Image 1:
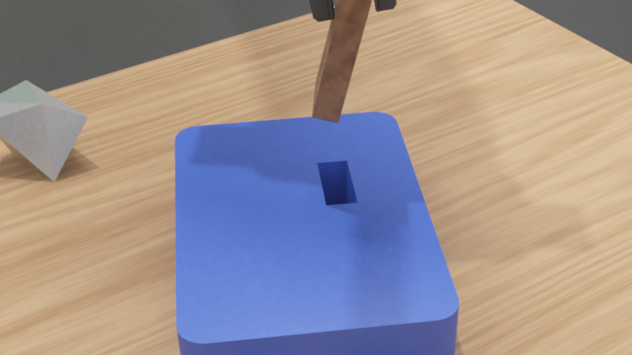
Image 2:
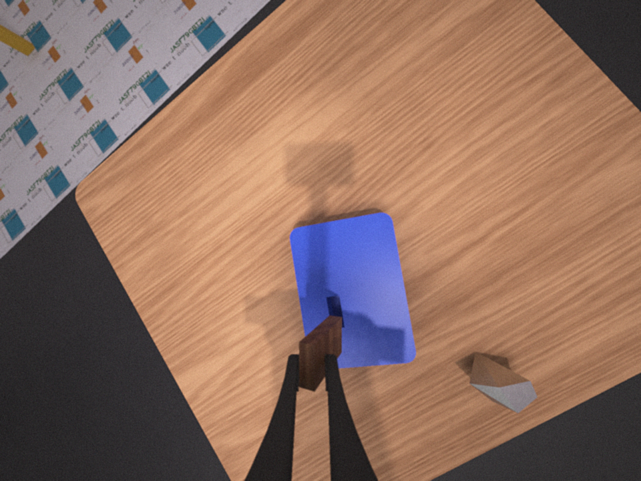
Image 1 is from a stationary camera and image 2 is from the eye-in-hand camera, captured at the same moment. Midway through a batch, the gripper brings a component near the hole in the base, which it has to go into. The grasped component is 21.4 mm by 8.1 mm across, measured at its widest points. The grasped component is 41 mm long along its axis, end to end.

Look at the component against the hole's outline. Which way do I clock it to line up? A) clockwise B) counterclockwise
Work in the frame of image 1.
B
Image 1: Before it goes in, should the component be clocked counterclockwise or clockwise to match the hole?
counterclockwise
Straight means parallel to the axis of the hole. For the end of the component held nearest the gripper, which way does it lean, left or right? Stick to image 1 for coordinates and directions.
right
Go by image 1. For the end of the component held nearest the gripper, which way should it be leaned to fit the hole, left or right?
left
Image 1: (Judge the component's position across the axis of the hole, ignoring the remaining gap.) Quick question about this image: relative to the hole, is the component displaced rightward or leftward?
It's displaced leftward.
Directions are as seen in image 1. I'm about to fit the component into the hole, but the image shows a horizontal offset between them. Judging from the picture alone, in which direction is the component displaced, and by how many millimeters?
Left, 3 mm.
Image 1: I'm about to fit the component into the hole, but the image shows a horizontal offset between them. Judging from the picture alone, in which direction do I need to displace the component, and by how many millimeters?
Right, 3 mm.
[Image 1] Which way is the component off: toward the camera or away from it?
Away from the camera, 5 mm.
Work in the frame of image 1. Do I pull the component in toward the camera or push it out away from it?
Pull it in toward the camera, 5 mm.
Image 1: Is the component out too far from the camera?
Yes
